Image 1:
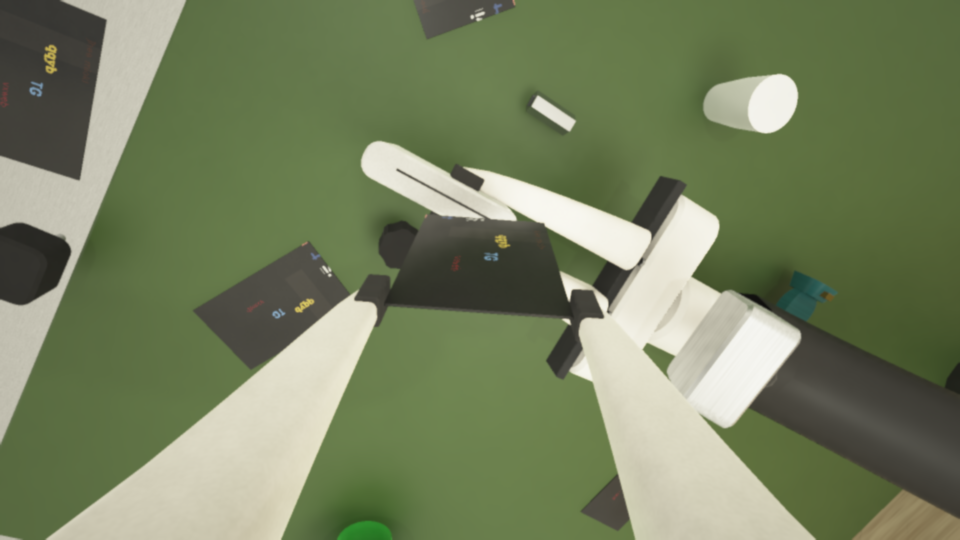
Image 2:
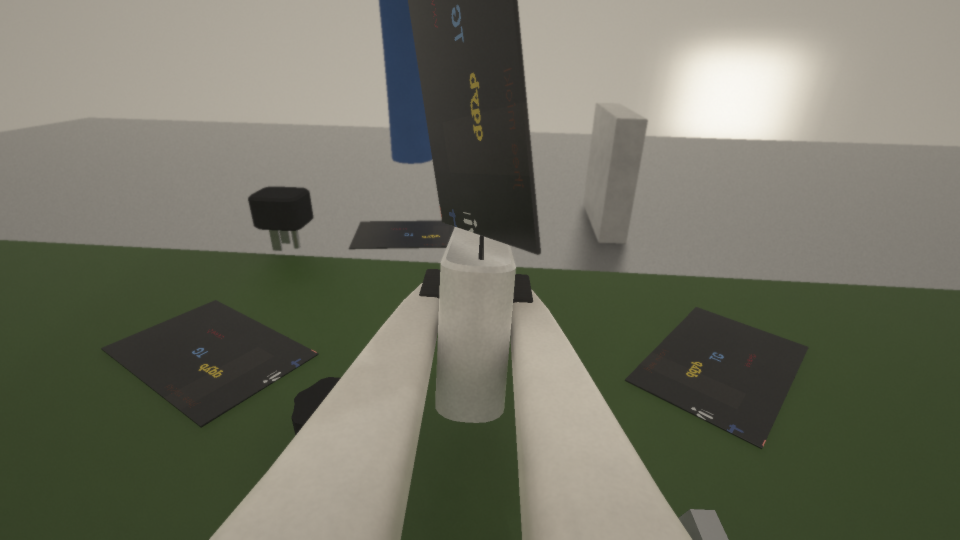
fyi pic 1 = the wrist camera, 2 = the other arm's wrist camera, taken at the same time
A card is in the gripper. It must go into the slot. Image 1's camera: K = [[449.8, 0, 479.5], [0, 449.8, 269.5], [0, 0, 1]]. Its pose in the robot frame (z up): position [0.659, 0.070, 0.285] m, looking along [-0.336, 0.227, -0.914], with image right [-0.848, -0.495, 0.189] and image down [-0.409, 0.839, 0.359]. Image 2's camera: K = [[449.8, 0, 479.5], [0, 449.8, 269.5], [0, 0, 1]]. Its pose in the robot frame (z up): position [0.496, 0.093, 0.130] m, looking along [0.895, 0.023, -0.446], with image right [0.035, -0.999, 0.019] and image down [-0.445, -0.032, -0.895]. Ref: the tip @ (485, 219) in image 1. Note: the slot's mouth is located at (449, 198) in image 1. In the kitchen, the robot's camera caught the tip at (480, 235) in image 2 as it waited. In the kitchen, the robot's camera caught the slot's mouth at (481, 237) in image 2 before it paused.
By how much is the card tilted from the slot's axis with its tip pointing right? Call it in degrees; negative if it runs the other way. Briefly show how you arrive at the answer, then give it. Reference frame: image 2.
Tip at (480, 235)
50 mm back along its center line: (450, 4)
If it were straight, that would be at (494, 4)
The difference has a component of 43.6 px left
At about 4.7 px/mm, that's 43.6 / 4.7 = 9.3 mm
Its rear end leans asin(9.3 / 50) = 11° that way, so its tip points right
Final answer: 11
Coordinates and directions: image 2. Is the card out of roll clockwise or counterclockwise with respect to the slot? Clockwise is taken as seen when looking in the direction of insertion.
counterclockwise
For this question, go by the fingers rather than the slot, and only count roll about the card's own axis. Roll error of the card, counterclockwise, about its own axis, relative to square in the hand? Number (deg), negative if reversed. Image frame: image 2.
0
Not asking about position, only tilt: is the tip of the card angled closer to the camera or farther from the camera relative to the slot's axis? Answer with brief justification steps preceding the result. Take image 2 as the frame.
If it were straight, the card would be seen about 80° from end-on
It's seen about 78° from end-on
Its rear end leans 80 - 78 = 2° closer to the camera, so its tip points farther from the camera
Final answer: farther
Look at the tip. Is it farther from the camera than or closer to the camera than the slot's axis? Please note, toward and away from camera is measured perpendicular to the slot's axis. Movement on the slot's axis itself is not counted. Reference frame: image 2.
closer
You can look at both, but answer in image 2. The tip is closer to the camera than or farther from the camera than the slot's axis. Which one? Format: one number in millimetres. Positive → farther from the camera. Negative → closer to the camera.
-18.7
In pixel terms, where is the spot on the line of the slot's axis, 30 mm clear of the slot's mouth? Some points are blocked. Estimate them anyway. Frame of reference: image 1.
(447, 204)
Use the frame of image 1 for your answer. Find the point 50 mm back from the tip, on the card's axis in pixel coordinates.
(482, 262)
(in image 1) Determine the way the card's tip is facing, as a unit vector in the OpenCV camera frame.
[0.03, -0.41, 0.91]
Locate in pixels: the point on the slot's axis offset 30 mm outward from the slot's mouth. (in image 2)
(488, 127)
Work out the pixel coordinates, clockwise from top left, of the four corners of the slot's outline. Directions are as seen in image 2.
(480, 223), (484, 223), (483, 258), (478, 258)
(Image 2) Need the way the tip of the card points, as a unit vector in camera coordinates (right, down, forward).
[0.13, 0.95, 0.28]
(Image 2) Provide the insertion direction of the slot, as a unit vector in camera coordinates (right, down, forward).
[-0.06, 0.97, 0.25]
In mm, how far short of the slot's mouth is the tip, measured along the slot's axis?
4.1 mm
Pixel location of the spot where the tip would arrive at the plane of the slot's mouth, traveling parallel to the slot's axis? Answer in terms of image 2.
(479, 251)
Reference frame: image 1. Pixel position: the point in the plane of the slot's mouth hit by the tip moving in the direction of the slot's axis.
(484, 218)
